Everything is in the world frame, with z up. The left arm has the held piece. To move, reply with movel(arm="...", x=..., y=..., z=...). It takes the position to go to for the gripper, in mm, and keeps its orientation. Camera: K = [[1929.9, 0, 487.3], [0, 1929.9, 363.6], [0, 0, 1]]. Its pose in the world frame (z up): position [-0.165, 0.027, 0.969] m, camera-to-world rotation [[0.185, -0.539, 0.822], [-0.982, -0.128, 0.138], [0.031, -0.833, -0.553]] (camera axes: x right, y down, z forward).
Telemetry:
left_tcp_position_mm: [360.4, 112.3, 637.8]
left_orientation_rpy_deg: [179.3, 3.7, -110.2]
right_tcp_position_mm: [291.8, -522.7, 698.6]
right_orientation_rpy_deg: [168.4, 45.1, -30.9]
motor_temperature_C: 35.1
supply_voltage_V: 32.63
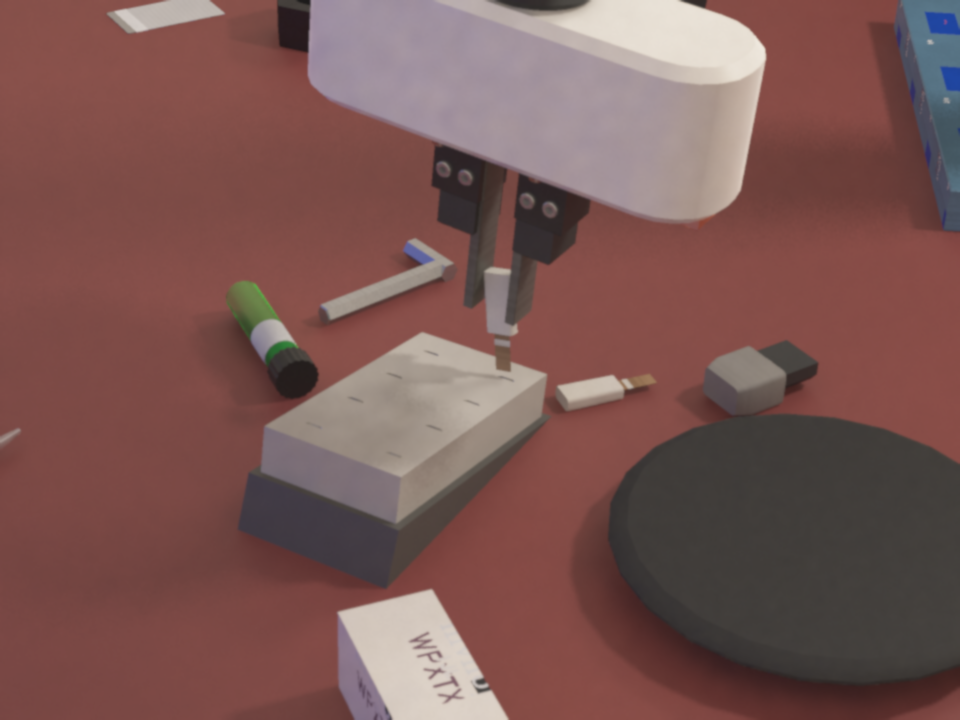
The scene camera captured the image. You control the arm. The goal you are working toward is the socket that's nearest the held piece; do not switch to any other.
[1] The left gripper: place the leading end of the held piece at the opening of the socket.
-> movel(arm="left", x=359.5, y=111.2, z=635.4)
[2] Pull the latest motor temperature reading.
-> 35.1 C
